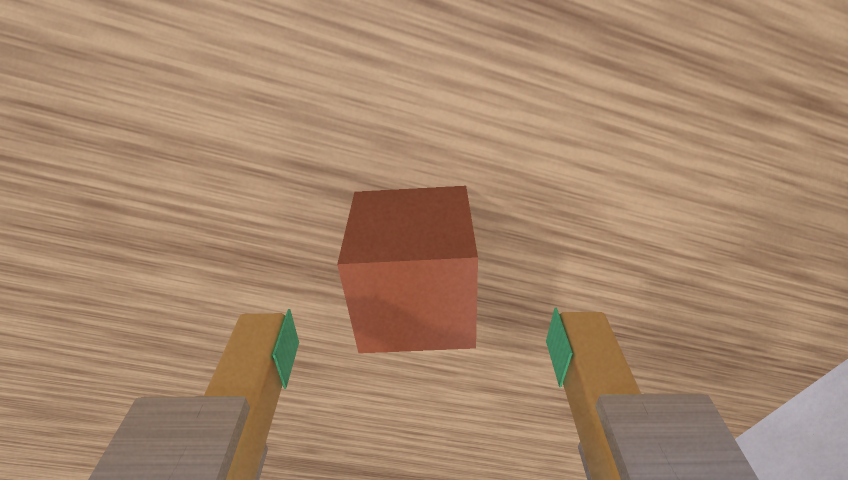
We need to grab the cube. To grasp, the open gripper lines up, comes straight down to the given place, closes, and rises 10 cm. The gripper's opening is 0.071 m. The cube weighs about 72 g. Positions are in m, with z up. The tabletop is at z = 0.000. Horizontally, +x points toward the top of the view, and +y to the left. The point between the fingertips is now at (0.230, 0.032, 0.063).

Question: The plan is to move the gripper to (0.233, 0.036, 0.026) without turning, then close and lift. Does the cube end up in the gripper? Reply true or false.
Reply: true

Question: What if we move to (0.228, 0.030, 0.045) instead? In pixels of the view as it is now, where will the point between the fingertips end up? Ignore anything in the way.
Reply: (428, 286)

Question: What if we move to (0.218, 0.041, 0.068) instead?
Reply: (392, 368)

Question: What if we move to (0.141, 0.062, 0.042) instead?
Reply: (355, 424)

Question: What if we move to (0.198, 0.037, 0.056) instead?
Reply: (407, 374)

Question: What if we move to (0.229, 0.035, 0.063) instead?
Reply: (410, 327)

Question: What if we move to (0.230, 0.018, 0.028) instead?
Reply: (464, 247)

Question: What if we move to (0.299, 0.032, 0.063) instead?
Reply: (421, 66)
